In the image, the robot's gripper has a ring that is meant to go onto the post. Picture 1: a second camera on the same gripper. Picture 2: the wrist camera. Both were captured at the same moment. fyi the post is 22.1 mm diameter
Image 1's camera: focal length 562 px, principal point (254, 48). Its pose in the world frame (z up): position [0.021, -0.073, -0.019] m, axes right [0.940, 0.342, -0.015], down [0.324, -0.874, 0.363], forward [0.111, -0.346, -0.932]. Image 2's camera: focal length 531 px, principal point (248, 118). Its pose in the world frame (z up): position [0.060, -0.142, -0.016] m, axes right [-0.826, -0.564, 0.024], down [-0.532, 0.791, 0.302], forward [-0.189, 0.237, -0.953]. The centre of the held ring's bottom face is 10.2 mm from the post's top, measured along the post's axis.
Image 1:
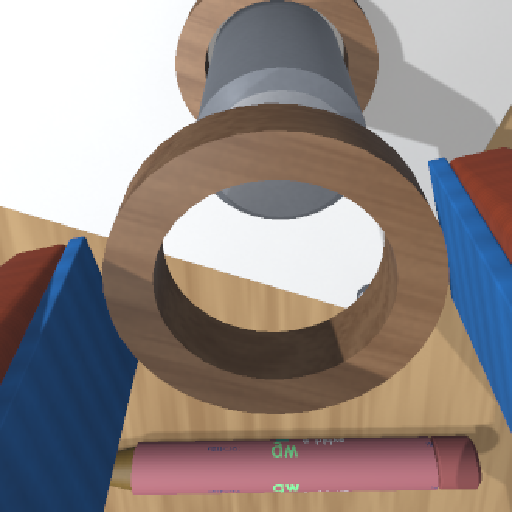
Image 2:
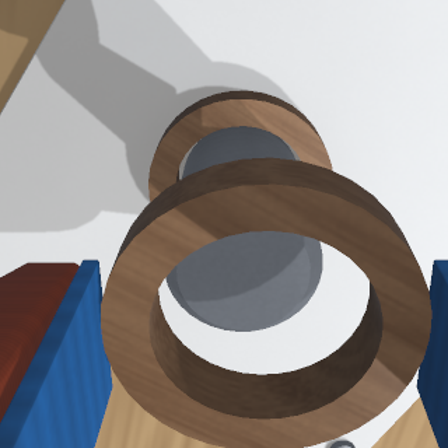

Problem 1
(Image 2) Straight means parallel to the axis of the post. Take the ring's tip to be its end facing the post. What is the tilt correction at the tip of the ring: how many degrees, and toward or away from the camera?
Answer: 2° away from the camera
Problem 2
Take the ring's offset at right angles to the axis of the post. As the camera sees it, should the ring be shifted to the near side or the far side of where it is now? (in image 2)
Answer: the far side
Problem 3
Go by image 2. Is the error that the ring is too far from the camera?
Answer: No
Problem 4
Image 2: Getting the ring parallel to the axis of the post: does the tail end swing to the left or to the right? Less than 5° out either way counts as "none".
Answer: none
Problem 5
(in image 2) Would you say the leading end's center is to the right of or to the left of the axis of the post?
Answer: right
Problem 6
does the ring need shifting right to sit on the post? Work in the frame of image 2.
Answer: no
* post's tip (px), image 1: (281, 156)
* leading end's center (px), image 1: (273, 245)
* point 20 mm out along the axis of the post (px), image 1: (287, 277)
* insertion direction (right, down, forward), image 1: [0.02, -0.36, 0.93]
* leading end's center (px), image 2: (264, 292)
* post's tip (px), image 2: (243, 273)
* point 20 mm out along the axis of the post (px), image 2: (246, 390)
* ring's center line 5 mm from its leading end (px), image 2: (265, 323)
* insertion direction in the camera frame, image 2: [-0.02, -0.30, 0.95]
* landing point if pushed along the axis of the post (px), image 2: (260, 245)
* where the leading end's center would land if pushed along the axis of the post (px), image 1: (272, 188)
